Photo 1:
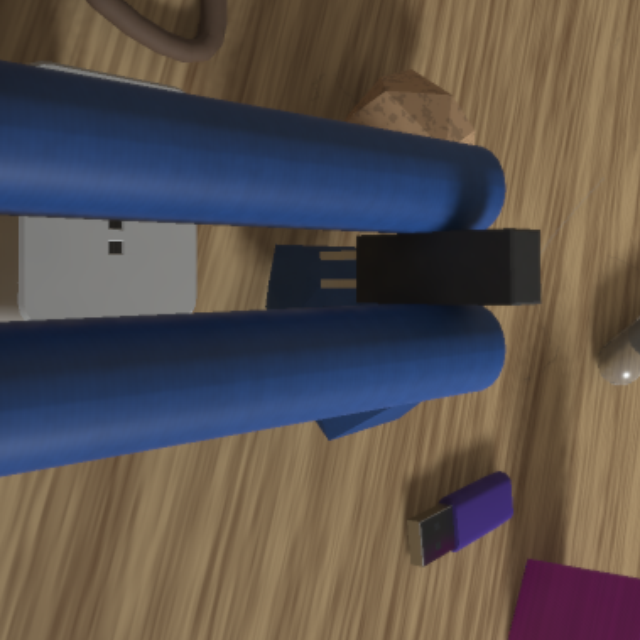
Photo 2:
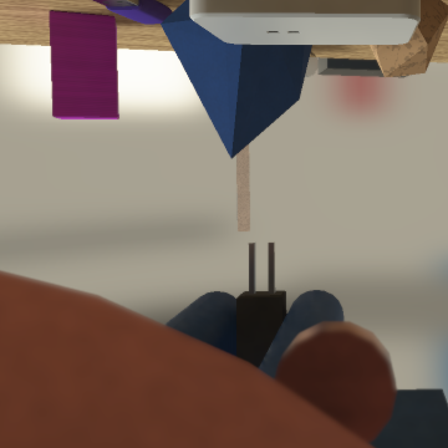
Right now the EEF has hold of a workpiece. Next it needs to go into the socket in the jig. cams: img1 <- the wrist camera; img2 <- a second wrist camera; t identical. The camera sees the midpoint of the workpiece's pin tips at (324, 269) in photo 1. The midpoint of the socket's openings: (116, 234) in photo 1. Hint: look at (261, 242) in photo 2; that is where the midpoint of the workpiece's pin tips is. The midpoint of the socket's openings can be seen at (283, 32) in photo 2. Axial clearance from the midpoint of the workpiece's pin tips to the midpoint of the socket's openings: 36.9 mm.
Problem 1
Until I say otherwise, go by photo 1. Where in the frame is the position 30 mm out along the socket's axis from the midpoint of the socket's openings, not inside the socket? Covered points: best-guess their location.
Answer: (262, 231)

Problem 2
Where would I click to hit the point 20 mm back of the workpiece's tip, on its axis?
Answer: (433, 268)

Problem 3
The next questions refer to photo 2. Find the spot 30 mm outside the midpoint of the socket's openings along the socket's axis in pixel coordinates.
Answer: (285, 207)

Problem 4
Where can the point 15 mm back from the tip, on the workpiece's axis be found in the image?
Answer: (262, 326)

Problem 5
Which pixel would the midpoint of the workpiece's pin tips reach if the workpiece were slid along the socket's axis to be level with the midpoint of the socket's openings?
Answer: (258, 36)

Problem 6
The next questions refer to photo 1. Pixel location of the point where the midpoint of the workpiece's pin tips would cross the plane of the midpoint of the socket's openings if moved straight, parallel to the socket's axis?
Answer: (141, 269)

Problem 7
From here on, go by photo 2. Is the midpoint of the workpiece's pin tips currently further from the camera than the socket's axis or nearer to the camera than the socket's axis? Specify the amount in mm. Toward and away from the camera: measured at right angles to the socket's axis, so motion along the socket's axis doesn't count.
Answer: 4.2 mm further

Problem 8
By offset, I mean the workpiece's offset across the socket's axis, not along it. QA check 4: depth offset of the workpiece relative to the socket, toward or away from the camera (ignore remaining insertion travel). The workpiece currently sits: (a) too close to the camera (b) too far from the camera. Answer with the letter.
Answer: b

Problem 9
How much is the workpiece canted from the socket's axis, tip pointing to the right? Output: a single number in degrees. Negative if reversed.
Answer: 0

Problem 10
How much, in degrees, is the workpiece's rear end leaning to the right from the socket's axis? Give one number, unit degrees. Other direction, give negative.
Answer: 0

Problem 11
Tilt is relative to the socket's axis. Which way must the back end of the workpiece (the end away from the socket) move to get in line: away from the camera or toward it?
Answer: Away from the camera

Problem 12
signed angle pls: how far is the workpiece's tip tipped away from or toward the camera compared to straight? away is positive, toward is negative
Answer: +6°
